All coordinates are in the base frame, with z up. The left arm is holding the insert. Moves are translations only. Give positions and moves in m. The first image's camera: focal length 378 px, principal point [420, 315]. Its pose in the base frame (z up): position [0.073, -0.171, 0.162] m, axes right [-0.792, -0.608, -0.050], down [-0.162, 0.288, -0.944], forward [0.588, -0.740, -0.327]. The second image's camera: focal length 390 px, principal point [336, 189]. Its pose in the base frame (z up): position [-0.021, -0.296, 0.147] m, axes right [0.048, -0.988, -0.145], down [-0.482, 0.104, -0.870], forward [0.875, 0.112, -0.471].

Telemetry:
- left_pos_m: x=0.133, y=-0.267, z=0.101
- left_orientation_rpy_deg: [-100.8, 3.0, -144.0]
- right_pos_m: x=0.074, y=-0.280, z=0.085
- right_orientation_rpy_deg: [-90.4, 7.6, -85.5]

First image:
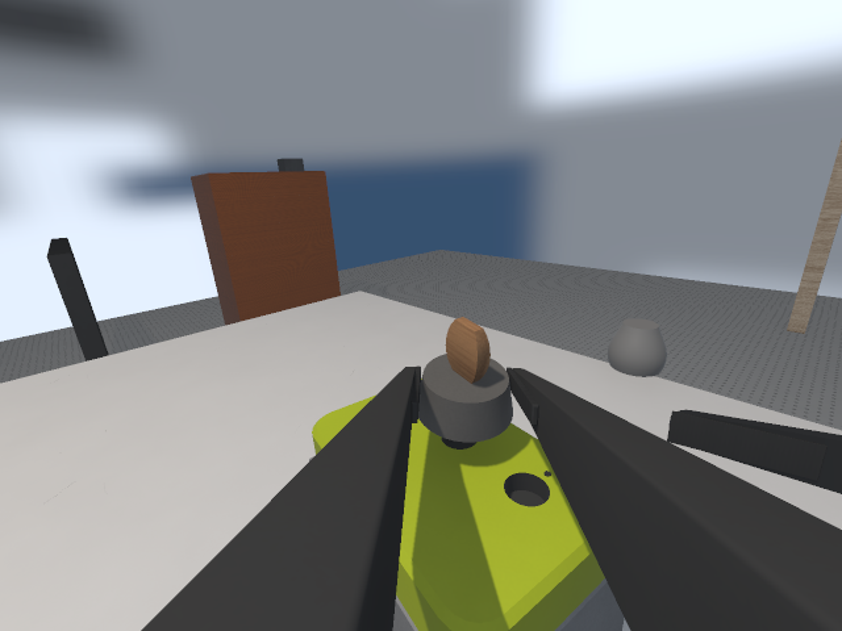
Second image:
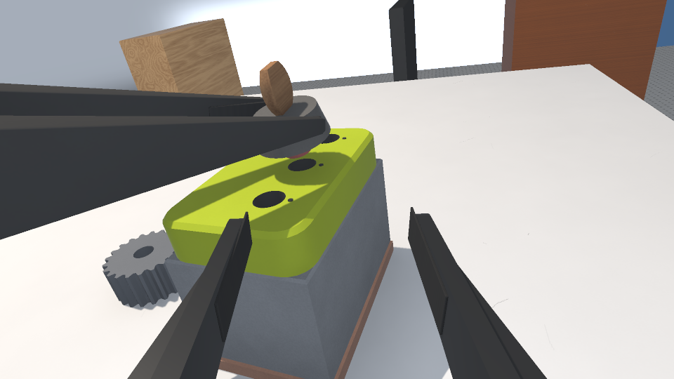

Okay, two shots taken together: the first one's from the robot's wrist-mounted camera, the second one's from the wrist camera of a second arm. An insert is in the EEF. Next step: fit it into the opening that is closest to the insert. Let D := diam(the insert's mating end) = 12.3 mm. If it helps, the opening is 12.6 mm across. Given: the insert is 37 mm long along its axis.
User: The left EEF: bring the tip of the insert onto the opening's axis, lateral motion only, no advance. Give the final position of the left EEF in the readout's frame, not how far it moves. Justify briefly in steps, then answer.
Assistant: Now at x=0.133, y=-0.267, z=0.101
Move by x=0.001, y=0.000, z=0.000
x: 0.133 + 0.001 = 0.134
y: -0.267 + 0.000 = -0.267
z: 0.101 + 0.000 = 0.101
Final answer: x=0.134, y=-0.267, z=0.101
